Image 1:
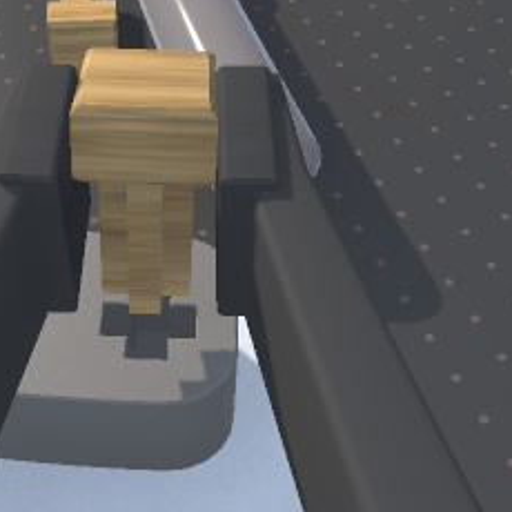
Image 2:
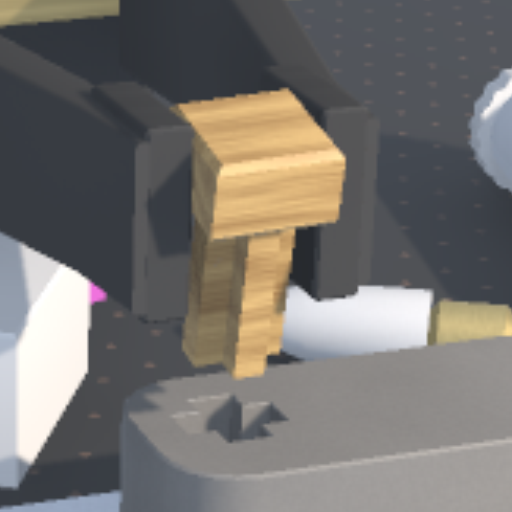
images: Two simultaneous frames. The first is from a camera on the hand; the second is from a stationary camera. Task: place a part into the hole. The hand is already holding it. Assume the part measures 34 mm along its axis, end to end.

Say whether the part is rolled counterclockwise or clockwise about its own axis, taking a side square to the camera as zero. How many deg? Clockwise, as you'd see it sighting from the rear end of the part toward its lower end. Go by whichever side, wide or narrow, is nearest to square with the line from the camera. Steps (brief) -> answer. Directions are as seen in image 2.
Across its lower end, its midline runs from (188, 357) to (273, 343)
Square to the camera, that would run from (184, 345) to (277, 355)
So it's rolled about 26° counterclockwise
So: 26° counterclockwise

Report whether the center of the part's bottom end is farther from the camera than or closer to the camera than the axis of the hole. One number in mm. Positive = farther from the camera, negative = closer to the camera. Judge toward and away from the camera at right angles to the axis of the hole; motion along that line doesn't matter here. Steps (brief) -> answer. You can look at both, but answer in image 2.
Image 2: lower end at (231, 350), hole at (229, 417)
Image 1: lower end at (146, 285), hole at (149, 320)
Let g be the gap along the axis, d the offset away from image 2's camera, and s the offset to the right in image 2
s ≈ -0.2 mm
In image 2 it looks 8.8 mm out along the axis: 0.91 g + 0.42 d = 8.8
In image 1 it looks 5.1 mm out along the axis: 0.56 g - 0.72 d + 0.41 s = 5.1
Solving: g = 9.6 mm, d = 0.2 mm
So: 0.2

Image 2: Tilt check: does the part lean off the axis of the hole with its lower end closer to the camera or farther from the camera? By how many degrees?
12° farther

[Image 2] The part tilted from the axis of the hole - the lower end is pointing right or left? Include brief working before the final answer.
Lower end at (231, 350)
30 mm back along its center line: (252, 152)
If it were straight, that would be at (239, 131)
The difference has a component of 14.1 px right
At about 8.04 px/mm, that's 14.1 / 8.04 = 1.8 mm
Its rear end leans asin(1.8 / 30) = 3° that way, so its lower end points left
So: left
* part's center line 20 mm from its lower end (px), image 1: (147, 169)
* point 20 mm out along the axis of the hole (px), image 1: (143, 237)
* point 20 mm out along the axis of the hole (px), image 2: (235, 276)
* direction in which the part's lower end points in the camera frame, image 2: [-0.04, 0.80, 0.60]
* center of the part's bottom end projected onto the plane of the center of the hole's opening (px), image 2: (228, 416)
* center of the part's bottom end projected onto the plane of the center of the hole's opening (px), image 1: (149, 322)

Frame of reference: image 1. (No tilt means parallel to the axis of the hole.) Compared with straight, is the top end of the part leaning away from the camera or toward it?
Away
